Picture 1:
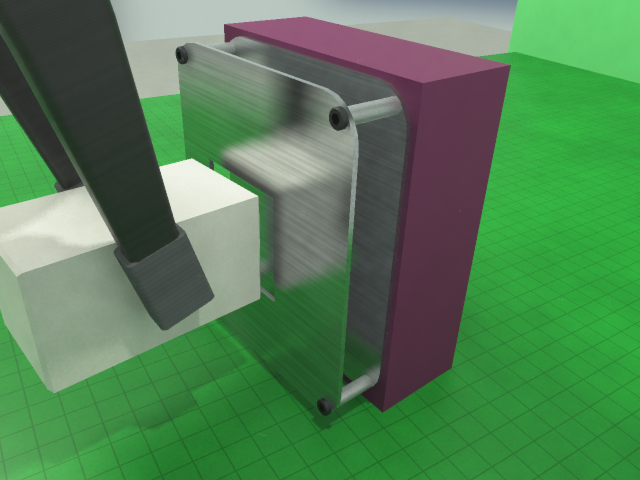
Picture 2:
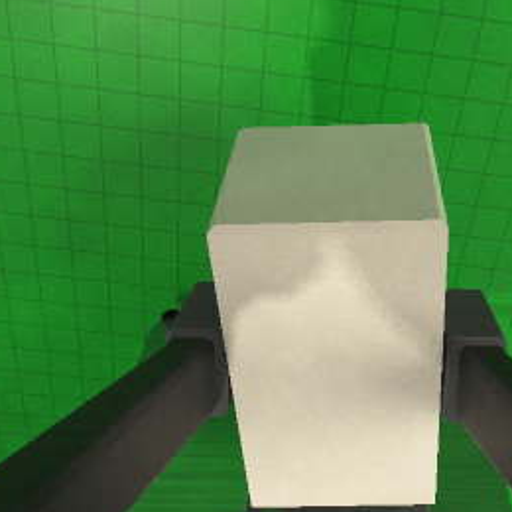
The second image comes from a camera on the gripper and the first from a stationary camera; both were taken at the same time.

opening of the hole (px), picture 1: (241, 229)
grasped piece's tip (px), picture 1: (228, 226)
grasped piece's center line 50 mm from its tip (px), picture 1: (88, 275)
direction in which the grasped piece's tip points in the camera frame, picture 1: [0.74, -0.31, 0.59]
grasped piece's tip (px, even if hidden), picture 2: (344, 438)
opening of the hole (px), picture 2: (339, 444)
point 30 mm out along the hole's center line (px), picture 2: (339, 351)
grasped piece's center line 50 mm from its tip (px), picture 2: (335, 266)
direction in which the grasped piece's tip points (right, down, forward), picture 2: [0.03, 0.83, 0.55]
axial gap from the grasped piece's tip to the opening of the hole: 4.3 mm
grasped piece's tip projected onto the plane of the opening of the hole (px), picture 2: (344, 450)
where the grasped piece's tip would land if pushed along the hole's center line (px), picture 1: (239, 223)
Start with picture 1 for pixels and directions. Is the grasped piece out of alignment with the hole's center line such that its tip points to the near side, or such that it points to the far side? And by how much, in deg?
far side, 2°
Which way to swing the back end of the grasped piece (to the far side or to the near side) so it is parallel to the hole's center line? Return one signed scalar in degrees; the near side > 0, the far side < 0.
-2
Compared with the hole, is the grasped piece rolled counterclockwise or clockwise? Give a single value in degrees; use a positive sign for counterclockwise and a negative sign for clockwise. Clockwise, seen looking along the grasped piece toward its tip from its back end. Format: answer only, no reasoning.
0
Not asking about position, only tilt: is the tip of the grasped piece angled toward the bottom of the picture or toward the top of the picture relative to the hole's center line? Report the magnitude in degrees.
up, 1°
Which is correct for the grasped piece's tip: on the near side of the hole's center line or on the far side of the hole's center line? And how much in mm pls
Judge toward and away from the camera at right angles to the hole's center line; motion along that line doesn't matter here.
far side, 0.1 mm
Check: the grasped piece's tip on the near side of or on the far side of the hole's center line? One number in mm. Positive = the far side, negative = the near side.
0.1
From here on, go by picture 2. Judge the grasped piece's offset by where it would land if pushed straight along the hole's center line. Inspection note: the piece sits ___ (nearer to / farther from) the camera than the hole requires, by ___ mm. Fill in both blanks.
Nearer to, 1.9 mm
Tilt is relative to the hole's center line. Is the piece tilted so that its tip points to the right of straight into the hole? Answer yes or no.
yes
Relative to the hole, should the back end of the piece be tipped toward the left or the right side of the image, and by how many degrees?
Toward the right side, 3 degrees
